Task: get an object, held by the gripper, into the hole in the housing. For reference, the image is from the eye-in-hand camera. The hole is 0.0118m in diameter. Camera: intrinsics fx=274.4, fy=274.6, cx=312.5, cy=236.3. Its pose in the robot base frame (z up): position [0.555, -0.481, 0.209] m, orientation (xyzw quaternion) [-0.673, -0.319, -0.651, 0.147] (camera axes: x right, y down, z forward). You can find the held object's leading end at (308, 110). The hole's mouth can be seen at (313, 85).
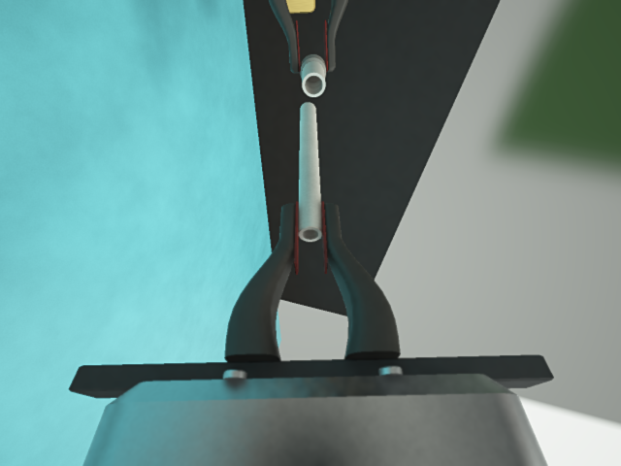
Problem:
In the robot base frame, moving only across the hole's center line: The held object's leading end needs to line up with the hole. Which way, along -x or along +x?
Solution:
-x
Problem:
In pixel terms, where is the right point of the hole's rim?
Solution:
(322, 84)
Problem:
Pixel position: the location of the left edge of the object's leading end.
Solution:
(300, 110)
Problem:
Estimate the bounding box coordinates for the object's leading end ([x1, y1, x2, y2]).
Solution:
[300, 102, 315, 117]
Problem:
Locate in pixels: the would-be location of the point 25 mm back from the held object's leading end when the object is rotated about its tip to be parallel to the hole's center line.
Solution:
(308, 133)
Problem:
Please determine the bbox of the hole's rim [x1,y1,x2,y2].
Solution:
[304, 75, 322, 94]
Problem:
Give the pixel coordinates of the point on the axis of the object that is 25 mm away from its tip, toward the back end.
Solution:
(308, 133)
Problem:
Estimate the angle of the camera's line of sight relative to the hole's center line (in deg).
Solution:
22.7
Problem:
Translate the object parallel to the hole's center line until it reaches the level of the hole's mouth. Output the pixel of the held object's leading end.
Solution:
(307, 88)
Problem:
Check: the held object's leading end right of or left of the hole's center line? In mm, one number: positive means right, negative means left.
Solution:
-4
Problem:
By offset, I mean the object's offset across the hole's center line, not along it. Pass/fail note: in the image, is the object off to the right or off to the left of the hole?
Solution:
Off to the left
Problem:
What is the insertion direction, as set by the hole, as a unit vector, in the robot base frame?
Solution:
[0.00, 0.97, -0.26]
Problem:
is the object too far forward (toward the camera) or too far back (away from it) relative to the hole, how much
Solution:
too far back, 2 mm
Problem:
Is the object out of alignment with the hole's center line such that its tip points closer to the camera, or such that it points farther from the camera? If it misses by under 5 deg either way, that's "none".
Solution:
none
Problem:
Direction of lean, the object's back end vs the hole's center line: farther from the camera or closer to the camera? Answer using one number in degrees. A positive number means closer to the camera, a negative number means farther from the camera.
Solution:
0.0
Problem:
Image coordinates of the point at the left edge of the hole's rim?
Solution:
(304, 85)
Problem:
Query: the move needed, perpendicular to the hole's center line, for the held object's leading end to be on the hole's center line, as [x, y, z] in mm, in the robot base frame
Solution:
[-1.9, 1.0, 3.9]
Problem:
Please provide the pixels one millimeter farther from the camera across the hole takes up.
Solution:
1.6
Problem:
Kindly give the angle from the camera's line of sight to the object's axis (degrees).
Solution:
26.8
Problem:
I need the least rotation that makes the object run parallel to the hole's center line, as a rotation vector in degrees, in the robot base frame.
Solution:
[0, 0, 0]
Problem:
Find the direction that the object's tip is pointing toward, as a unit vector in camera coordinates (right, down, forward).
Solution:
[-0.02, -0.78, 0.62]
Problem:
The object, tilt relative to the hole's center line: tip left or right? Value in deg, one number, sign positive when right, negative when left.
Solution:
0.0
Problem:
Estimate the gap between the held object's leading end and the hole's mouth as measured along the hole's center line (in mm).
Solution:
29
